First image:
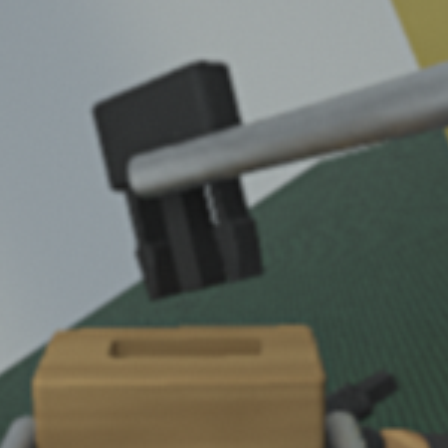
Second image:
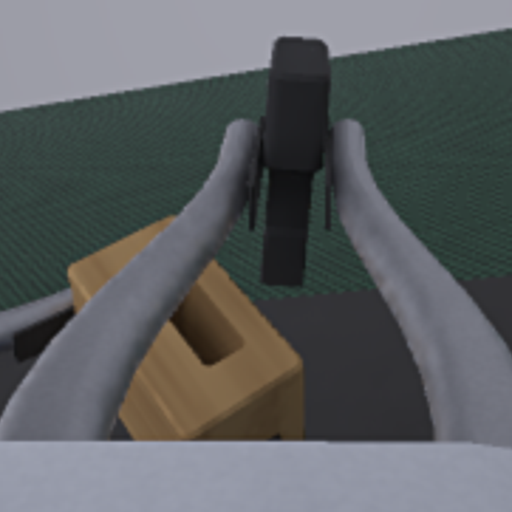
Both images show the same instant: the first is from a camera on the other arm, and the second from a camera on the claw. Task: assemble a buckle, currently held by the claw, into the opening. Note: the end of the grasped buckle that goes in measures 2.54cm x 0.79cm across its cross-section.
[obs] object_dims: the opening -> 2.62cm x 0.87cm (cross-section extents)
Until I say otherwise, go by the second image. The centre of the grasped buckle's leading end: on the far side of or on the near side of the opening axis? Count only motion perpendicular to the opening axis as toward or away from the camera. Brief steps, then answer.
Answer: The second image: tip at (282, 257), opening at (189, 309)
The first image: tip at (206, 288), opening at (185, 347)
Let g be the gap along the axis, d the offset away from the second image's camera, and s the offset to the right in the second image
s ≈ 18.0 mm
In the second image it looks 6.6 mm out along the axis: 0.66 g + 0.75 d - 0.05 s = 6.6
In the first image it looks 10.8 mm out along the axis: 0.93 g + 0.19 d + 0.31 s = 10.8
Solving: g = 4.4 mm, d = 6.2 mm
So: far side

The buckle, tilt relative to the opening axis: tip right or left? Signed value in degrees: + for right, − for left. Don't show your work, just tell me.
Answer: -8

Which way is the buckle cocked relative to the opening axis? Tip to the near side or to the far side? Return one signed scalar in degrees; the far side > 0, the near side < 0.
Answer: -20

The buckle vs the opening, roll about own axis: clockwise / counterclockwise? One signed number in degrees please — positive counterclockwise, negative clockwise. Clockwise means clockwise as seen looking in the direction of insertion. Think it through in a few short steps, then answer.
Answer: Across its tip, its midline runs from (262, 255) to (303, 258)
Matched to the opening, that would run from (265, 261) to (299, 252)
So it's rolled about 37° clockwise
So: -37

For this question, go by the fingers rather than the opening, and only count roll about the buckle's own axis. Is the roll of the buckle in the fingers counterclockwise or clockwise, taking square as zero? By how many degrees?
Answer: 1° counterclockwise
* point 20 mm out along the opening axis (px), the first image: (183, 234)
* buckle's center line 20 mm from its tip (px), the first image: (181, 185)
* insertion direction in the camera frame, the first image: [0.02, 0.97, 0.26]
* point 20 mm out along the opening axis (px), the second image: (181, 229)
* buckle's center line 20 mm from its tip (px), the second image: (291, 157)
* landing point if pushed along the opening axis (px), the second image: (283, 273)
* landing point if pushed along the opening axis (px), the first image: (206, 310)
